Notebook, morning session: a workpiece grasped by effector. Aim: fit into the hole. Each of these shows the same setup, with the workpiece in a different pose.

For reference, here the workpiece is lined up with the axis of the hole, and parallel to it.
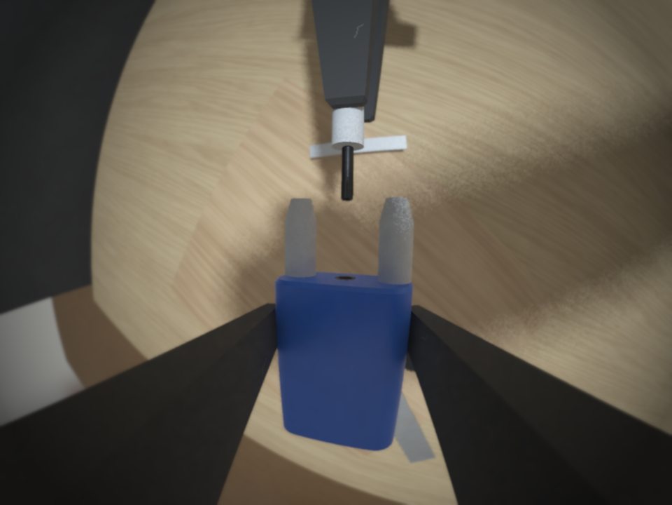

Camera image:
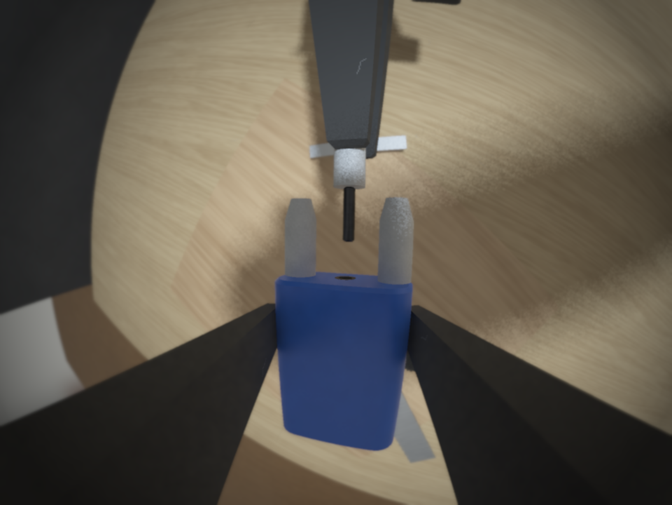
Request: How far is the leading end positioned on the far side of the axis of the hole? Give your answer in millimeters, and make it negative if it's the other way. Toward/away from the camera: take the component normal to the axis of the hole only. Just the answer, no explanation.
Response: 2.7
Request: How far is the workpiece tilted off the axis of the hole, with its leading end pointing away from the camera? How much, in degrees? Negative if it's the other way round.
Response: 0.0
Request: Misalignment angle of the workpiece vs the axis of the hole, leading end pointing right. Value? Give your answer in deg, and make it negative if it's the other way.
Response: 0.0
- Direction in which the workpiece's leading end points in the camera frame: [-0.02, 1.00, 0.09]

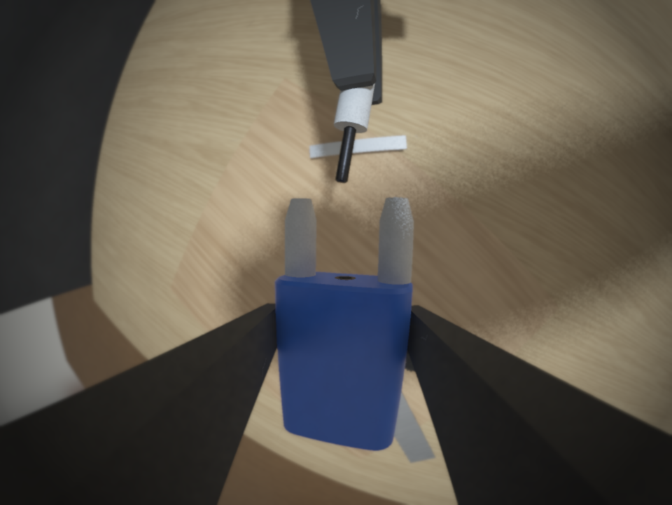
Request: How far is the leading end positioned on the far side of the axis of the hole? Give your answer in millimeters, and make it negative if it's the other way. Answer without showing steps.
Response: -4.0
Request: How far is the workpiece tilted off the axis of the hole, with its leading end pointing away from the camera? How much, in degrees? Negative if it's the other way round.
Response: 2.2
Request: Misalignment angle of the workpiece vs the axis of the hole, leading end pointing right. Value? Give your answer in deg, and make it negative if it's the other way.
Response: -8.6
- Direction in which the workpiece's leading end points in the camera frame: [-0.17, 0.98, 0.13]

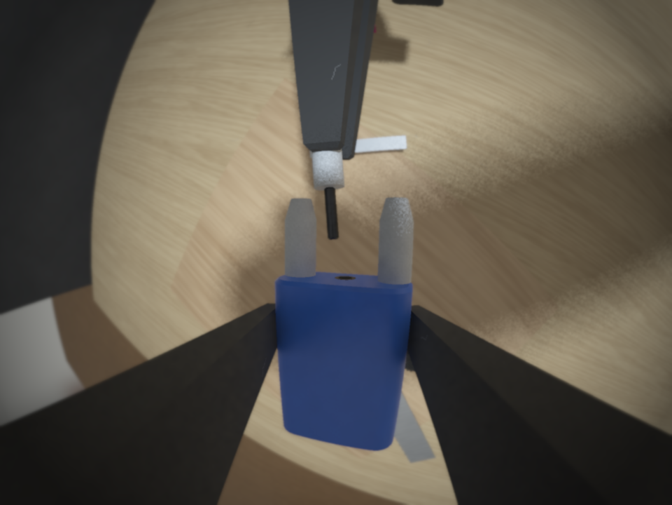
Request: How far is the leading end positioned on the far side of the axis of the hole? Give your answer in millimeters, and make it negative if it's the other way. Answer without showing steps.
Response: 6.4
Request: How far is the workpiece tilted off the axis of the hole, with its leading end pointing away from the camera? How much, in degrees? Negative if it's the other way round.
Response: -1.7
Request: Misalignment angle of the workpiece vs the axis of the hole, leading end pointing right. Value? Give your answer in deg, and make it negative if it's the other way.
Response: 5.5
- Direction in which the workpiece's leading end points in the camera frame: [0.08, 1.00, 0.06]

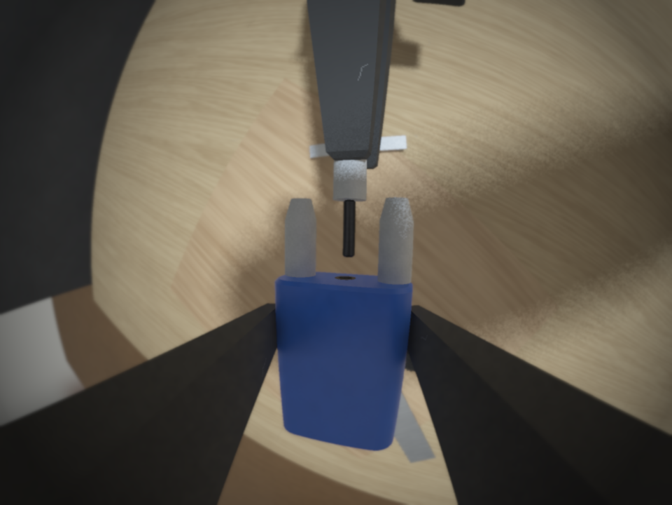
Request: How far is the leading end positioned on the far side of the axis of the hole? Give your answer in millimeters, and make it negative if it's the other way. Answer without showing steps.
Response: -0.7
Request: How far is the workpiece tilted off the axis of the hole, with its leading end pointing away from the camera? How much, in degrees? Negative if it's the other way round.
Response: 0.0
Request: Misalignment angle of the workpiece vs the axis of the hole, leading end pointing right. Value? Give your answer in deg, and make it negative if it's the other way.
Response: 0.0
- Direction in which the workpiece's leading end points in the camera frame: [-0.02, 1.00, 0.09]

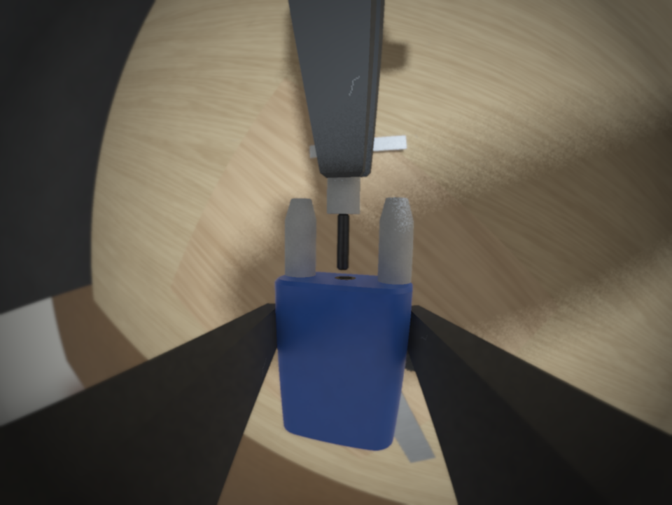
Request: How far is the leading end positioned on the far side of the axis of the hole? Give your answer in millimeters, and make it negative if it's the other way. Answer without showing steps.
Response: 0.7
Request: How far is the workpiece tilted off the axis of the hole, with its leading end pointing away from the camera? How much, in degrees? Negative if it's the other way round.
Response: 1.7
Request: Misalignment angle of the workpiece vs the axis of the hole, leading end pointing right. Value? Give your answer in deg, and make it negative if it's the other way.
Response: 0.5
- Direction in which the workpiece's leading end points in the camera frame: [-0.01, 0.99, 0.12]

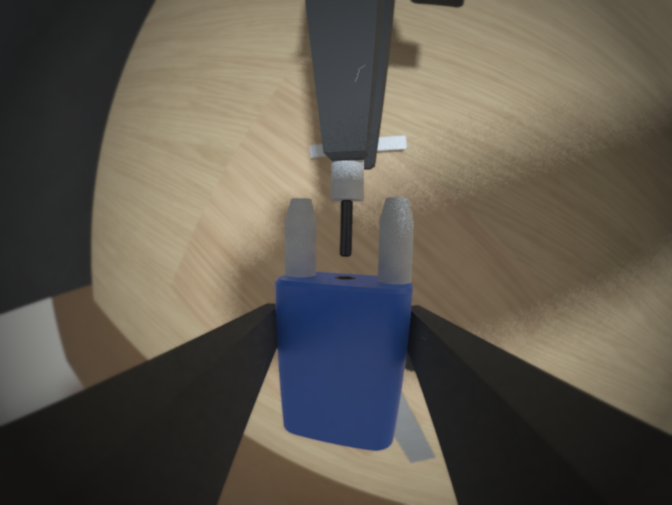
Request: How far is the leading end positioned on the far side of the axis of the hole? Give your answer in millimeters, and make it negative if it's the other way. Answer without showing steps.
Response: 0.1
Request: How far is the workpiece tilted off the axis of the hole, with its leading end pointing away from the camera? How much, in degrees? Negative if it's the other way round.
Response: 0.0
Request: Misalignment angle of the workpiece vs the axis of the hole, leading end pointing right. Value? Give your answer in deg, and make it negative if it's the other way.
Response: -0.2
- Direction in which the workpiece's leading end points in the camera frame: [-0.02, 1.00, 0.09]

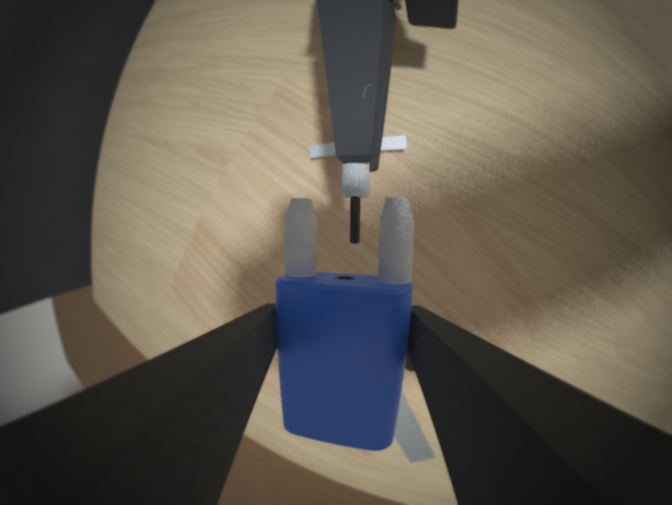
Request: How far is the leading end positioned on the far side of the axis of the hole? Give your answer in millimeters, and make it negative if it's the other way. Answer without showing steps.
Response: 17.9
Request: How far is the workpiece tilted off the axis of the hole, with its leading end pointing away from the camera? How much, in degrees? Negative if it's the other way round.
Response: 1.6
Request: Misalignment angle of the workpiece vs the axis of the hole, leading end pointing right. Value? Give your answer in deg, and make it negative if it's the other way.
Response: 0.3
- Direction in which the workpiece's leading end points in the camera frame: [-0.01, 0.99, 0.12]
